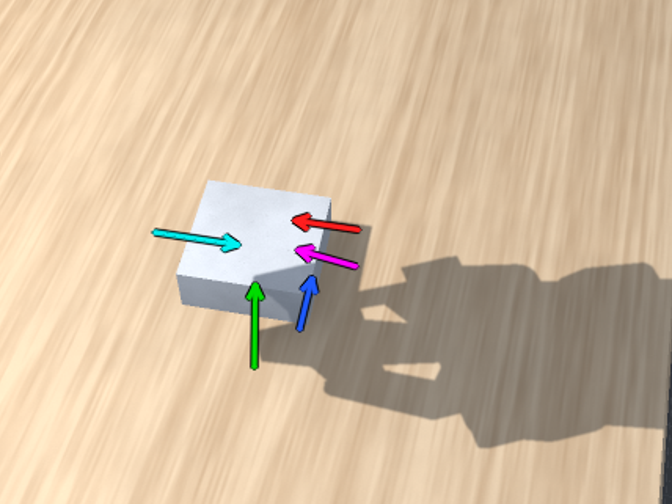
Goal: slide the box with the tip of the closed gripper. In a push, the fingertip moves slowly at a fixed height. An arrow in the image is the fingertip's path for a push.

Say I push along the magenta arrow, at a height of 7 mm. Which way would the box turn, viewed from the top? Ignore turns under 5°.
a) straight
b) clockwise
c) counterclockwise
c
